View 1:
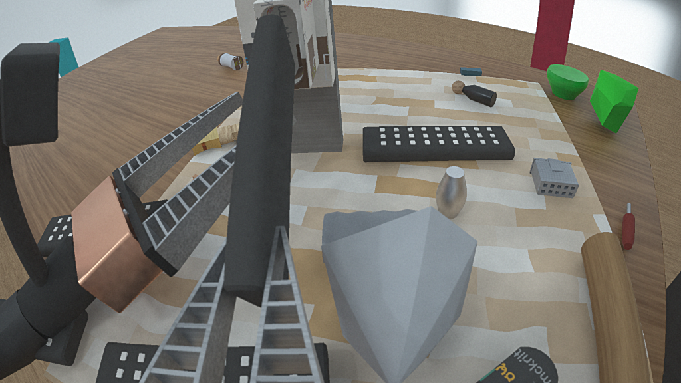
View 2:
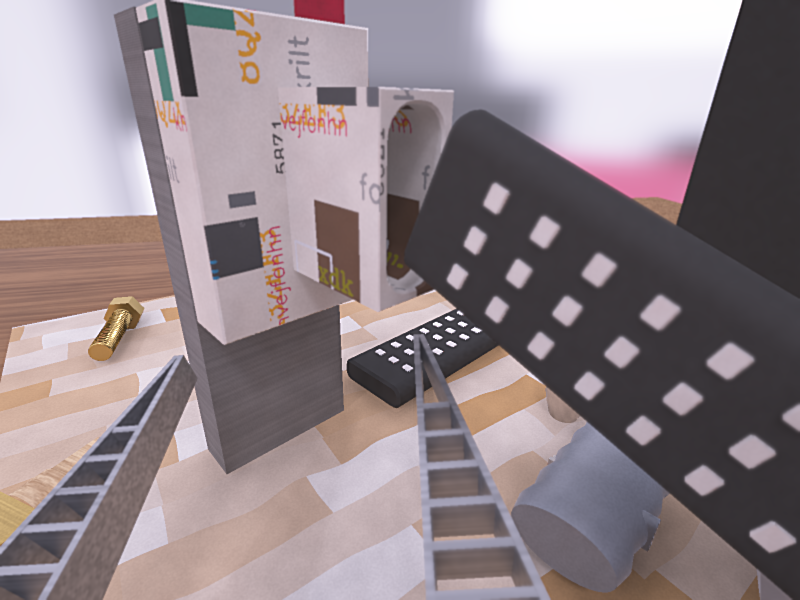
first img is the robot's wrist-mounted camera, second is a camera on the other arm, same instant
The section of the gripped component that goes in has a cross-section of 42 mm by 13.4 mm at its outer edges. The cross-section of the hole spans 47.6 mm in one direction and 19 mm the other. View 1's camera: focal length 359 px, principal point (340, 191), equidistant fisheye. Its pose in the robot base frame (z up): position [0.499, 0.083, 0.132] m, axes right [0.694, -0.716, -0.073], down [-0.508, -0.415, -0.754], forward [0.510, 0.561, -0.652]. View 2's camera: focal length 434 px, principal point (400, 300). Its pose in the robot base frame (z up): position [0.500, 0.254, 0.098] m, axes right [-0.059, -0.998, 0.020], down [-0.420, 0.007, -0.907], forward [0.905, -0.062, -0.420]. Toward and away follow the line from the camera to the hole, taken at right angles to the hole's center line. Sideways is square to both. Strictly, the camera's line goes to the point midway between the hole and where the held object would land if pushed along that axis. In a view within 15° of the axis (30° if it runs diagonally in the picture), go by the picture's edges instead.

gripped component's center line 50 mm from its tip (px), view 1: (269, 117)
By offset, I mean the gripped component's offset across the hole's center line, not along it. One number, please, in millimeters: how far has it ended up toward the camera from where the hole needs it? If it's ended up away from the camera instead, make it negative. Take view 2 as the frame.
+2 mm
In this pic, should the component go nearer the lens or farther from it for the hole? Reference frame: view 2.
Farther
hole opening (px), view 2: (415, 204)
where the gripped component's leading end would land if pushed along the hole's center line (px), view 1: (280, 40)
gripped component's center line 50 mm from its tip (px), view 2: (620, 327)
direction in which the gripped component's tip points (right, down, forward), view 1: [-0.04, -0.90, 0.44]
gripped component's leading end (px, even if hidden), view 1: (277, 44)
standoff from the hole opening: 8 mm
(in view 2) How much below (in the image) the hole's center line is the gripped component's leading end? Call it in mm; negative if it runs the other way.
-4
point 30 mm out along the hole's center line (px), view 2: (516, 229)
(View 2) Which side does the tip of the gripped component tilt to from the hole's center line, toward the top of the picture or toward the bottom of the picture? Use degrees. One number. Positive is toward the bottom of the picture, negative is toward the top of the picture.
-20.9
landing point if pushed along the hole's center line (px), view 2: (415, 188)
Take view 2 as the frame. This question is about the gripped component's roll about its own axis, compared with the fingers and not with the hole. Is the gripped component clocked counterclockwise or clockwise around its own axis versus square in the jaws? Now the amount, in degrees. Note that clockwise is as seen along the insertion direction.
counterclockwise, 0.2°
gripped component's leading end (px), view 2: (439, 193)
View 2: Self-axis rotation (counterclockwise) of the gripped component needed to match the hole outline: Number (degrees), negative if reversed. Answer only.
-1.0
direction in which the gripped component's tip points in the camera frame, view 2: [-0.68, -0.62, 0.39]
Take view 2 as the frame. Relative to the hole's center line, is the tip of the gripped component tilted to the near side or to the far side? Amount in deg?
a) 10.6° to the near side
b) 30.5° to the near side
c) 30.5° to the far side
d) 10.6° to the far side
a
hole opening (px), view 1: (282, 46)
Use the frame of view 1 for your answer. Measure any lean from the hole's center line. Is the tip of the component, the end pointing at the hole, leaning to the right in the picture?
No
